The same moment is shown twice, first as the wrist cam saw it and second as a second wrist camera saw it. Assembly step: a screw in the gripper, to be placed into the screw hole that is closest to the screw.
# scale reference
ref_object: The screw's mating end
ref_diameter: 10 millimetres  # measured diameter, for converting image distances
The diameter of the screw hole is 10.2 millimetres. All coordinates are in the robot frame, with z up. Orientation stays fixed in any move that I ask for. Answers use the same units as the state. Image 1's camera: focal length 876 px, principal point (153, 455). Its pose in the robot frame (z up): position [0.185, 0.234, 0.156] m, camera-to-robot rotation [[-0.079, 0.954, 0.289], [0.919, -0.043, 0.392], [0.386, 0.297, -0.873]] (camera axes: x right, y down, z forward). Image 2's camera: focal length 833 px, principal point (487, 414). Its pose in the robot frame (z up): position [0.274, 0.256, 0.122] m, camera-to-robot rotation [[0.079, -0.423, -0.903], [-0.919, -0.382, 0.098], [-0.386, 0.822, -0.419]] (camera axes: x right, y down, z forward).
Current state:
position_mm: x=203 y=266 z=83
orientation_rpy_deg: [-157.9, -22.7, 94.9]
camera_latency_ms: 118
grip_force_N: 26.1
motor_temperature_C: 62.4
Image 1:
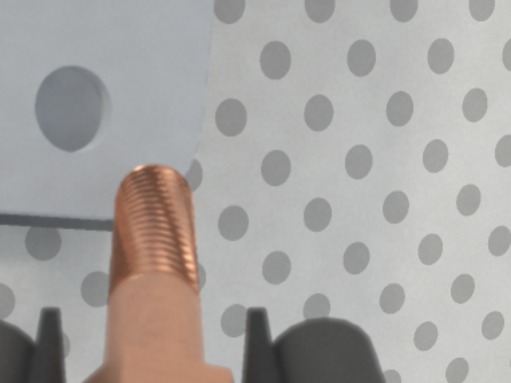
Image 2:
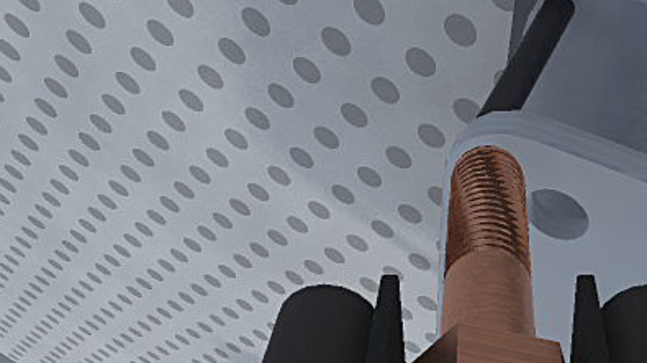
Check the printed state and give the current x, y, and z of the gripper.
x=203 y=266 z=83
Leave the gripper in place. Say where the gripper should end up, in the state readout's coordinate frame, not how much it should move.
x=203 y=266 z=83
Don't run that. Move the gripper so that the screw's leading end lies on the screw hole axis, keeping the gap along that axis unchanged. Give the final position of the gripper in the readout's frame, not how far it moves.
x=193 y=257 z=83
